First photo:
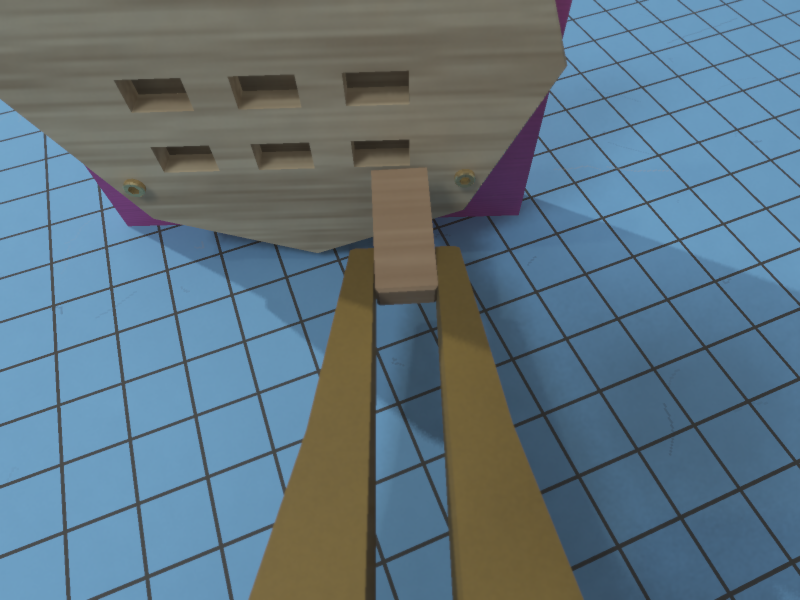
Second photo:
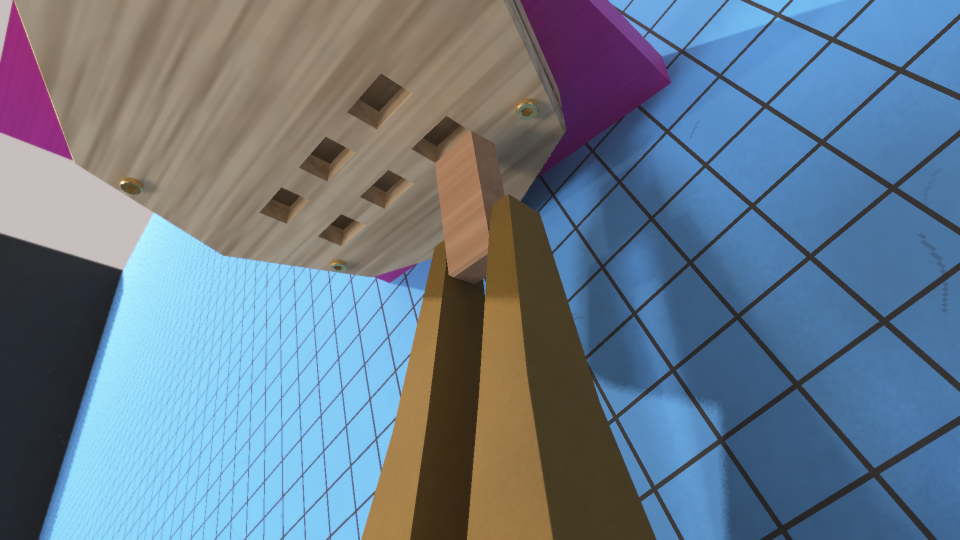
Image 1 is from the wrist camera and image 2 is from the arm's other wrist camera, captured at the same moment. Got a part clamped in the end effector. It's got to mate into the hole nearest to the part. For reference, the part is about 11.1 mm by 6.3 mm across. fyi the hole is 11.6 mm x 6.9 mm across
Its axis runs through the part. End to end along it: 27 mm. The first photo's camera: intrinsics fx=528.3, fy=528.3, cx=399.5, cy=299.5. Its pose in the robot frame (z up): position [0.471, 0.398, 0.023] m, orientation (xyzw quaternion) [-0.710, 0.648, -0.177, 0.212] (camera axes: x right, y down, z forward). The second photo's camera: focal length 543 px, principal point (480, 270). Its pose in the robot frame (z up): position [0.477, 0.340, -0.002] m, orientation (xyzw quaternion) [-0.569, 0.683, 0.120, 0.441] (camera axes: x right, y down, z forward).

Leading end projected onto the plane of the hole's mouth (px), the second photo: (463, 138)
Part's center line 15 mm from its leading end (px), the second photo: (473, 211)
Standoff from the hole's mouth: 4 mm

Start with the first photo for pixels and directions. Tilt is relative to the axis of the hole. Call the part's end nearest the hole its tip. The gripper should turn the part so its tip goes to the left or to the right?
So the tip goes to the right.

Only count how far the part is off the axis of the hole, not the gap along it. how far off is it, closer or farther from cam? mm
farther, 3 mm

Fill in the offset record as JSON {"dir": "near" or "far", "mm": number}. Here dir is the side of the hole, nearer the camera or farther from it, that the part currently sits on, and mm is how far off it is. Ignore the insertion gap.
{"dir": "far", "mm": 3}

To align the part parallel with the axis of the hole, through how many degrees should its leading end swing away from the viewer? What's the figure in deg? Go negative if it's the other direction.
5.7

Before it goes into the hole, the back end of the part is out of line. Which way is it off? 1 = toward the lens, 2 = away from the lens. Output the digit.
2
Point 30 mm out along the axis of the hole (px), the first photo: (380, 275)
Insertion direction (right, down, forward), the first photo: [-0.02, -0.85, 0.53]
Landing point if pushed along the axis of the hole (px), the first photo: (398, 164)
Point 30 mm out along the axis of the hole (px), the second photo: (441, 263)
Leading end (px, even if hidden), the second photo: (463, 151)
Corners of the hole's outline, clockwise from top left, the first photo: (350, 141), (409, 139), (410, 165), (354, 167)

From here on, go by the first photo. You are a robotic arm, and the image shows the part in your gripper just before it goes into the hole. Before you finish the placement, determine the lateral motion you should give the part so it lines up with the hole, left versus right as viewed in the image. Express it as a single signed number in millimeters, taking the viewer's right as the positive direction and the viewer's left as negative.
-4 mm

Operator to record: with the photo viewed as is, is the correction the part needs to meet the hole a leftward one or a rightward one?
Leftward
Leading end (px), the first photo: (399, 177)

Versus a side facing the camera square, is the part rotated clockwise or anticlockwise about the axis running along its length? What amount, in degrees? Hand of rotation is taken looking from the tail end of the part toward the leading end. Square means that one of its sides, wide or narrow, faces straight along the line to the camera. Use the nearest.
Clockwise, 1.2°
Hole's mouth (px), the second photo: (441, 141)
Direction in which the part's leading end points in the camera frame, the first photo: [-0.05, -0.90, 0.44]
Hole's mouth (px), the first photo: (381, 153)
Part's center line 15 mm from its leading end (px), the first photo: (403, 239)
